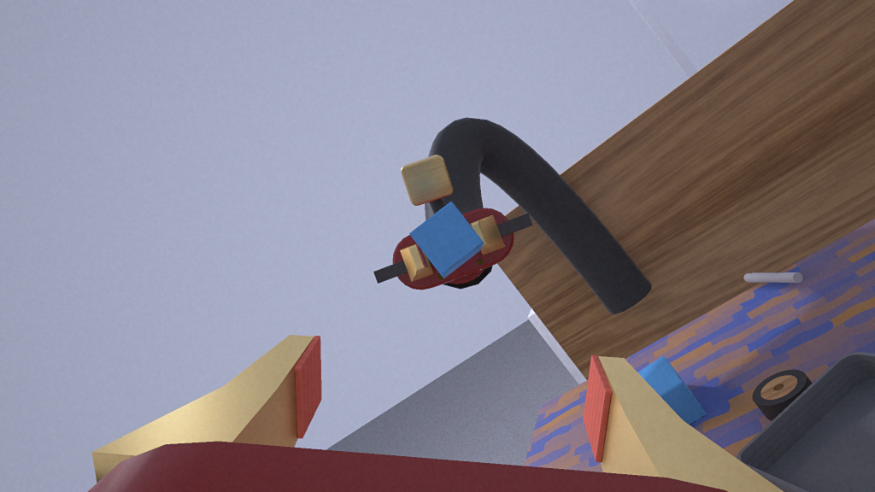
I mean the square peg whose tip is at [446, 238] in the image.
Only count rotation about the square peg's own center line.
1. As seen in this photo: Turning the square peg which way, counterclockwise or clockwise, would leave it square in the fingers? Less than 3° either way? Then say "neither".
clockwise

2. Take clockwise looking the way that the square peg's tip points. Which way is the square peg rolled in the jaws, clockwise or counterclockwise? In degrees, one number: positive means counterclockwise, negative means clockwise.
-17

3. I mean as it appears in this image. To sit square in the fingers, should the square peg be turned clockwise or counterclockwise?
clockwise

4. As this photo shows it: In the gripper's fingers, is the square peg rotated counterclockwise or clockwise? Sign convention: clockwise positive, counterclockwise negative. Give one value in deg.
-17
